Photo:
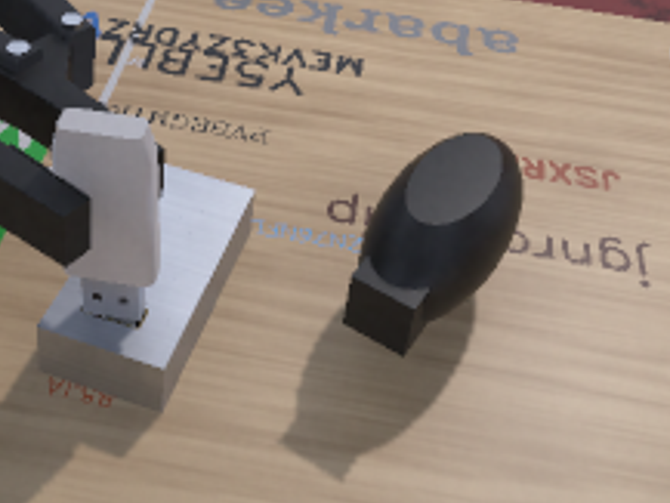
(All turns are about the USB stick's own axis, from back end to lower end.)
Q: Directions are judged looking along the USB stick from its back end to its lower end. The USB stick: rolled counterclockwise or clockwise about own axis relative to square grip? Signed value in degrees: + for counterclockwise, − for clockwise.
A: 28.5
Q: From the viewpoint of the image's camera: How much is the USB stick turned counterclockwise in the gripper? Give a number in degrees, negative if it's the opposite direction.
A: 28.5
